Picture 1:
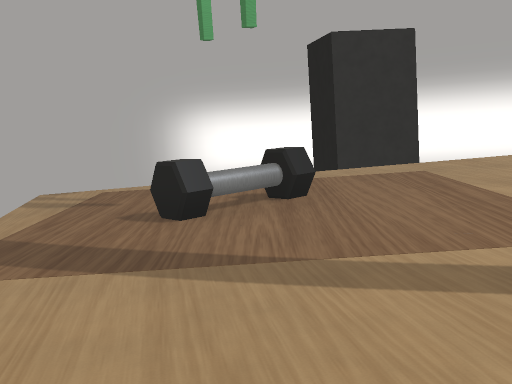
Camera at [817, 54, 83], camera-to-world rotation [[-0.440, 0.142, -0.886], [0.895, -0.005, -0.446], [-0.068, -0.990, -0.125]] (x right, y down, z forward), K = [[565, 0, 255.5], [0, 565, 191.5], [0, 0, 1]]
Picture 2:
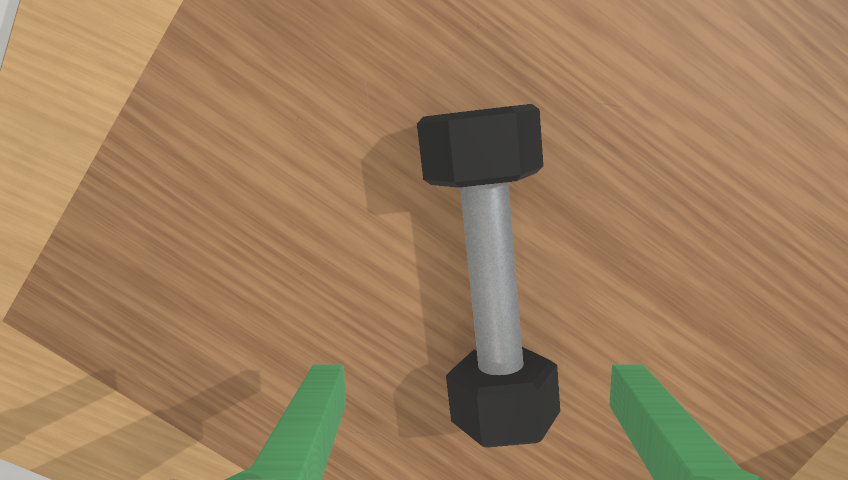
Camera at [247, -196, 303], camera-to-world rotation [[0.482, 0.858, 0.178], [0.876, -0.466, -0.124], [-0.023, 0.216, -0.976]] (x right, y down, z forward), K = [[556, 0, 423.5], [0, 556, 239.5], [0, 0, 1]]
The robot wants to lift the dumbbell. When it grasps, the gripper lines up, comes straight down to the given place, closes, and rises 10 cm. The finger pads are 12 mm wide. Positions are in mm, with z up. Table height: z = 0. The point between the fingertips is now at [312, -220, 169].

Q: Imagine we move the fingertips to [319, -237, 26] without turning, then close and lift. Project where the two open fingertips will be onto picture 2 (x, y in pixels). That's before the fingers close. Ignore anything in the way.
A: [369, 280] and [502, 280]

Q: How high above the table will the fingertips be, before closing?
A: 26 mm

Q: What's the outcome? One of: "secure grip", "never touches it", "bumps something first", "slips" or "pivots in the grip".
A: bumps something first
